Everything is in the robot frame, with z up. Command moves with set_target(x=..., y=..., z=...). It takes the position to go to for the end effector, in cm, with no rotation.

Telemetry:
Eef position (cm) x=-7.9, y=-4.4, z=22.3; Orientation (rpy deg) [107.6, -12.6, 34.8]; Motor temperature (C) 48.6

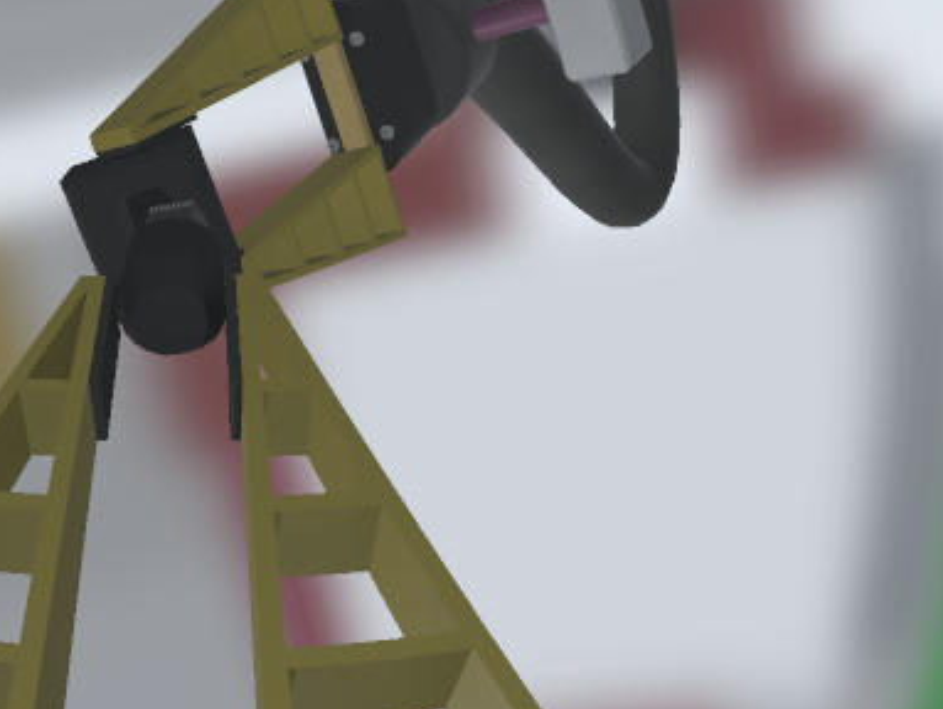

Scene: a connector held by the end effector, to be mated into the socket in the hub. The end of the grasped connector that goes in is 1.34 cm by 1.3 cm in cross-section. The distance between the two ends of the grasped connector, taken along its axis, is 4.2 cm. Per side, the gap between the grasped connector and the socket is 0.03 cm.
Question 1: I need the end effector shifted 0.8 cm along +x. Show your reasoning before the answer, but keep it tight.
Now at x=-7.9, y=-4.4, z=22.3
Move by x=0.8, y=0.0, z=0.0
x: -7.9 + 0.8 = -7.1
y: -4.4 + 0.0 = -4.4
z: 22.3 + 0.0 = 22.3
=> set_target(x=-7.1, y=-4.4, z=22.3)
